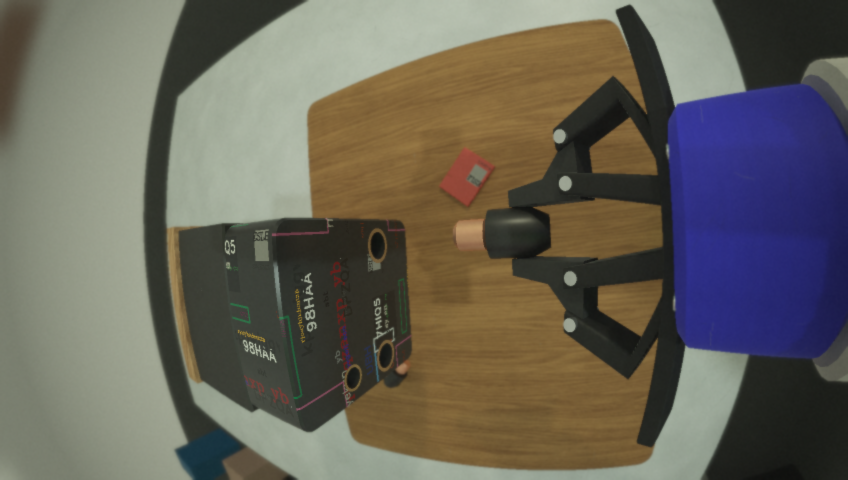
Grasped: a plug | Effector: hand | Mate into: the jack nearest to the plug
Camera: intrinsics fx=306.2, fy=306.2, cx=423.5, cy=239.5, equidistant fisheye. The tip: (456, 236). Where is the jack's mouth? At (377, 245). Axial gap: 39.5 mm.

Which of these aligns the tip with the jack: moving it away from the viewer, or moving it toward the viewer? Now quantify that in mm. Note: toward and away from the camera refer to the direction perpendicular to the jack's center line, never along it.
away, 3.9 mm
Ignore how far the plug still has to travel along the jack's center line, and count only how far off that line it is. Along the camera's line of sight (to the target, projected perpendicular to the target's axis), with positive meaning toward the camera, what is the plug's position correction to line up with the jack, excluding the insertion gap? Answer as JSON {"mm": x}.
{"mm": -3.9}
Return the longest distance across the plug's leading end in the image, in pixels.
21 px
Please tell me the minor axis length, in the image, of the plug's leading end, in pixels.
7 px
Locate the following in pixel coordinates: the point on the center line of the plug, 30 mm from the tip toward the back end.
(531, 232)
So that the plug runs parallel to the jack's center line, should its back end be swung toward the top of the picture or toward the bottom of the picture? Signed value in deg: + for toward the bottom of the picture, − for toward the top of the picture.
1
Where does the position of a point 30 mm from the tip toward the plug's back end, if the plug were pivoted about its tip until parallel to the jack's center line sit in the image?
(531, 233)
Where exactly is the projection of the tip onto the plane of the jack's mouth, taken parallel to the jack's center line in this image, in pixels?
(373, 239)
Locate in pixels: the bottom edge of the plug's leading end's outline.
(456, 246)
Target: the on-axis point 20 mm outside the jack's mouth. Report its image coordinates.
(416, 244)
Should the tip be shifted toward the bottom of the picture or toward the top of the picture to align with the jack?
down
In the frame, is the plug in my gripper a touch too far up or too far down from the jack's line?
up
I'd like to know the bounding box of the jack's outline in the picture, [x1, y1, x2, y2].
[370, 232, 384, 259]
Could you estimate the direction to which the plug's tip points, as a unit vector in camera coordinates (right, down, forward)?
[-0.91, 0.05, 0.41]
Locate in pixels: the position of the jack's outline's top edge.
(377, 231)
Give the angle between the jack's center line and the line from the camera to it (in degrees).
57°
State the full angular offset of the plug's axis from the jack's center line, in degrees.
1°
